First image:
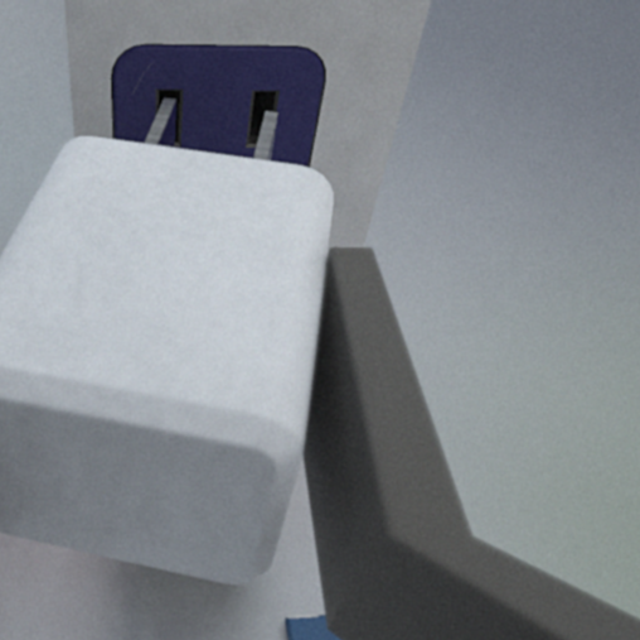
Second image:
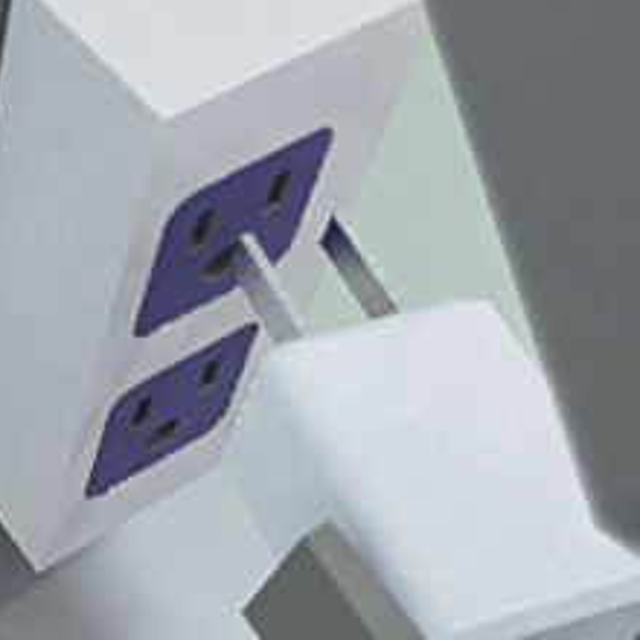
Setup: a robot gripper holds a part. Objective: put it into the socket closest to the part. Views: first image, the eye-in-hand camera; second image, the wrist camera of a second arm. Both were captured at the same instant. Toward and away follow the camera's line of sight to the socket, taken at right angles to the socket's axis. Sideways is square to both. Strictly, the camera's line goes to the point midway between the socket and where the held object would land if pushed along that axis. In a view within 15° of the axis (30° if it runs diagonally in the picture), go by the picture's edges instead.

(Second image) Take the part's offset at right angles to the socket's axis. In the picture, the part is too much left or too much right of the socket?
Too much right
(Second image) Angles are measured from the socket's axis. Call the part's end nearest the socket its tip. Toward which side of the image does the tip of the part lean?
Right
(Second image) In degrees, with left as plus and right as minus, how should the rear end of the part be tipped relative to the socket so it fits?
-12°
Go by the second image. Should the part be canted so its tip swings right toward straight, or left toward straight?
Left
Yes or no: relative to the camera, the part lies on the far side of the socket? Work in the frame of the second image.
No
